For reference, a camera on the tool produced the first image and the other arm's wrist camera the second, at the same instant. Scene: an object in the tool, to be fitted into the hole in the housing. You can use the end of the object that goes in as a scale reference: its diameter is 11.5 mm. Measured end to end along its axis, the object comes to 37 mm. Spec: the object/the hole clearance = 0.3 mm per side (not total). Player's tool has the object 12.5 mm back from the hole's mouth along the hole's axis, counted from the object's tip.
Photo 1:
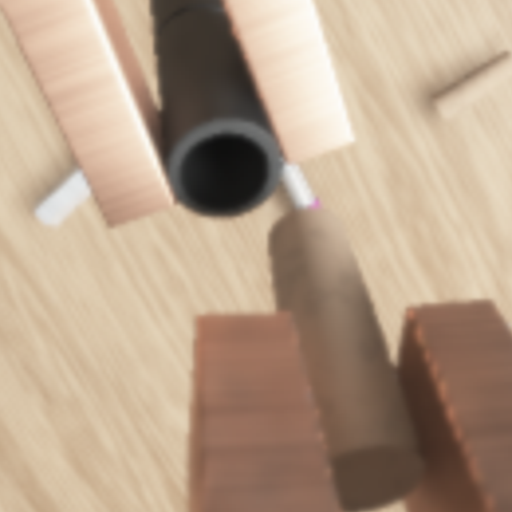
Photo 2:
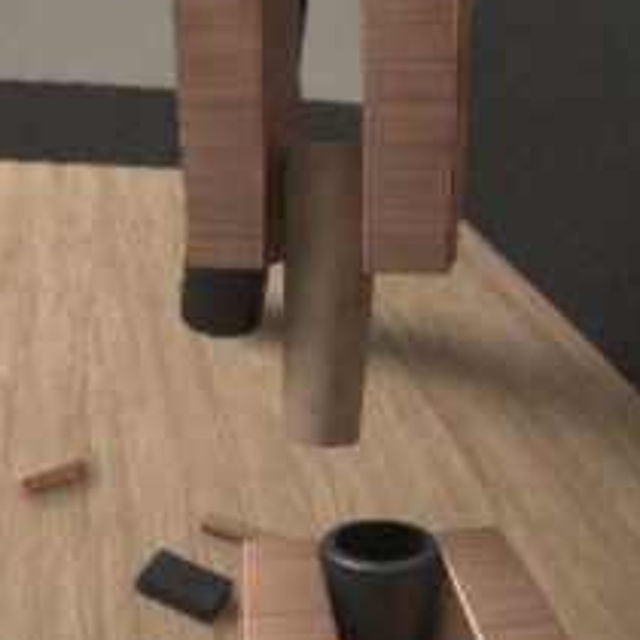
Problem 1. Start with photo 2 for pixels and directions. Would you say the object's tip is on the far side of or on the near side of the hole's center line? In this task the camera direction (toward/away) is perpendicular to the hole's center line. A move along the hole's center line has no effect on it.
Far side
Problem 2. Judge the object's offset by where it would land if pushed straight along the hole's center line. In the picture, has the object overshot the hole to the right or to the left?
It has overshot to the left.
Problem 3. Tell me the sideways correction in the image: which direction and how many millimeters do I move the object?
Right, 8.4 mm
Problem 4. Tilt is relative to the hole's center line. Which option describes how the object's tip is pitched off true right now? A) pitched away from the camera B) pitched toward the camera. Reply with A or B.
B
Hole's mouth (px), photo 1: (224, 172)
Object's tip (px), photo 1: (305, 236)
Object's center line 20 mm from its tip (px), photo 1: (334, 355)
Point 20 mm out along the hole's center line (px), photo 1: (242, 261)
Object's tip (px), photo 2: (321, 439)
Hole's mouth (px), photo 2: (380, 541)
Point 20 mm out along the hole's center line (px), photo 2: (389, 392)
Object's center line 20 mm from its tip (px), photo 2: (328, 285)
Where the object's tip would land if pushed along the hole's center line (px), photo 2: (317, 528)
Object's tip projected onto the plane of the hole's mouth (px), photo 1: (290, 183)
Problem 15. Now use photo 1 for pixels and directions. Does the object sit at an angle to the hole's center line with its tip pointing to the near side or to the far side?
Near side
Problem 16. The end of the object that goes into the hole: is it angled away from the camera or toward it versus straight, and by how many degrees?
Toward the camera, 7°
